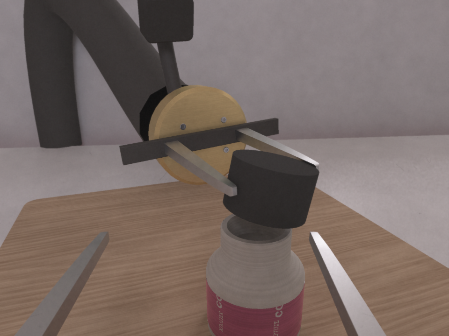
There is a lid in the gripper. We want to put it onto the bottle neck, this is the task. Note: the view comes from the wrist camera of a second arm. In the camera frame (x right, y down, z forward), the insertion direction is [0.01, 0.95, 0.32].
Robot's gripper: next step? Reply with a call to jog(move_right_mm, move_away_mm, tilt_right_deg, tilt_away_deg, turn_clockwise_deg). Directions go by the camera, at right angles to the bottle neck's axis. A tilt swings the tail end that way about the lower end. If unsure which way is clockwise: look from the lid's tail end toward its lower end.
jog(-4.1, 3.5, -11, -6, 0)
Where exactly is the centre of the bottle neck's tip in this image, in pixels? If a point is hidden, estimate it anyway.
(256, 225)
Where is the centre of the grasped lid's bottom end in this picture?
(263, 209)
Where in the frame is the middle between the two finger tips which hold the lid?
(278, 179)
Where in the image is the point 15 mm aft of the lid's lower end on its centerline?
(270, 183)
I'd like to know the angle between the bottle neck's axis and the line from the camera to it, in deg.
61
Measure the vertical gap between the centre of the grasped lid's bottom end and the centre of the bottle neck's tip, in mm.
12.0
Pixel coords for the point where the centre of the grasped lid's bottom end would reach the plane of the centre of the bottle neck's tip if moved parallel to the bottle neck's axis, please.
(263, 228)
